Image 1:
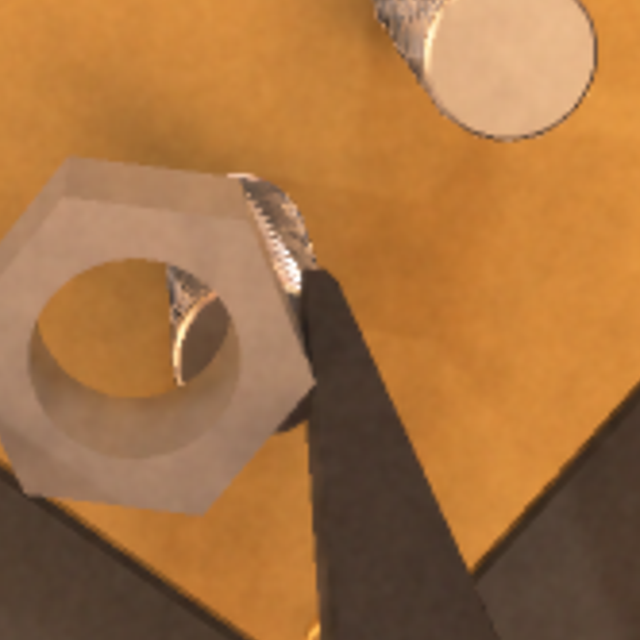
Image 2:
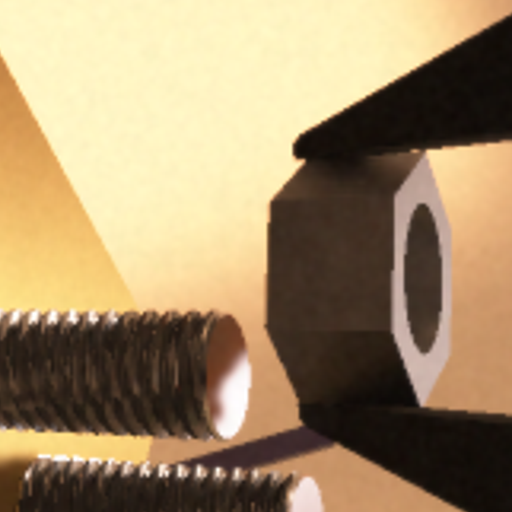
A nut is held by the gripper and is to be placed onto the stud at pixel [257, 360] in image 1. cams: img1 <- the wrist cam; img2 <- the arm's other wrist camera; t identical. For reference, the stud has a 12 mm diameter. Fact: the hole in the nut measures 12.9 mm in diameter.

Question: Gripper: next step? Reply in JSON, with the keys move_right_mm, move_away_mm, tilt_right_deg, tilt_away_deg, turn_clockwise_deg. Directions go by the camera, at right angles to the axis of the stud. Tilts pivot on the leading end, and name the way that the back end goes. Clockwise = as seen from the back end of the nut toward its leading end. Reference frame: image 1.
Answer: {"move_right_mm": 7.9, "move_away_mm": 6.4, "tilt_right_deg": 0, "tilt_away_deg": 0, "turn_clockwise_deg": 0}
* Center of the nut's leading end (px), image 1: [133, 305]
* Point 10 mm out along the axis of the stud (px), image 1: [267, 415]
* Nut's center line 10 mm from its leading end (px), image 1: [134, 359]
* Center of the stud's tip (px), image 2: [228, 376]
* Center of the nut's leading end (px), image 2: [301, 279]
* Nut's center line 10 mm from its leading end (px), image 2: [421, 278]
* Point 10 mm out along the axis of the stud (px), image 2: [346, 379]
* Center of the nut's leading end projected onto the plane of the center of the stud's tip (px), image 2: [248, 279]
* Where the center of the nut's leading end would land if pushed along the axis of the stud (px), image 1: [133, 283]

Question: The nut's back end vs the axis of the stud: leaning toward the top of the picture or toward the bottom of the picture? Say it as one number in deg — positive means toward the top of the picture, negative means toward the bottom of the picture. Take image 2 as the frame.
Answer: -0.3
